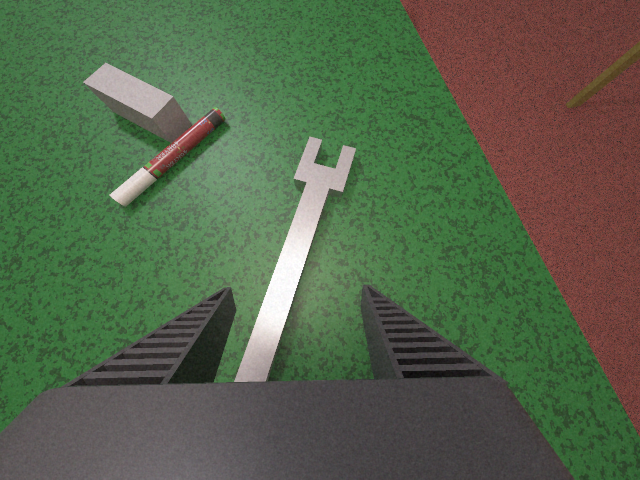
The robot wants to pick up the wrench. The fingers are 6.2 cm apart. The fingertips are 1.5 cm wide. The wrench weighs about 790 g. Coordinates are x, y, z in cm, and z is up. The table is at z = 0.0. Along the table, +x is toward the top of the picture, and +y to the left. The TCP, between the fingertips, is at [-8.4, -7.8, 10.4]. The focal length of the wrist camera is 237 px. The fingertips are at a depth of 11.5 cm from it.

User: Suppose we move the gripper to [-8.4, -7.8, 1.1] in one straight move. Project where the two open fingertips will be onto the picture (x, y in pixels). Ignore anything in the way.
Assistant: [270, 305] and [342, 304]

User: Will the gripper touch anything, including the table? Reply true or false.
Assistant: true
